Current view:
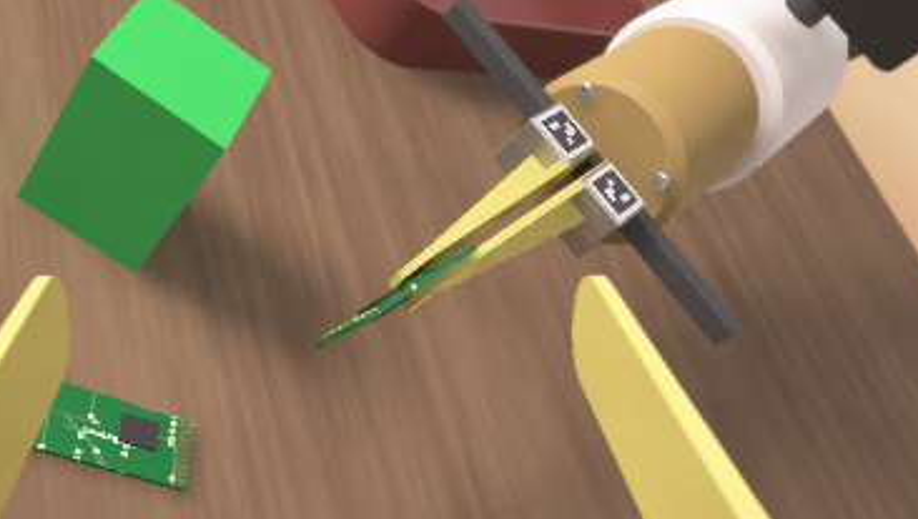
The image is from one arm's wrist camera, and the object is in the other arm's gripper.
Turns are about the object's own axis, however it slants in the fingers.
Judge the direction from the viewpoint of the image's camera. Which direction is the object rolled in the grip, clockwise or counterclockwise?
clockwise
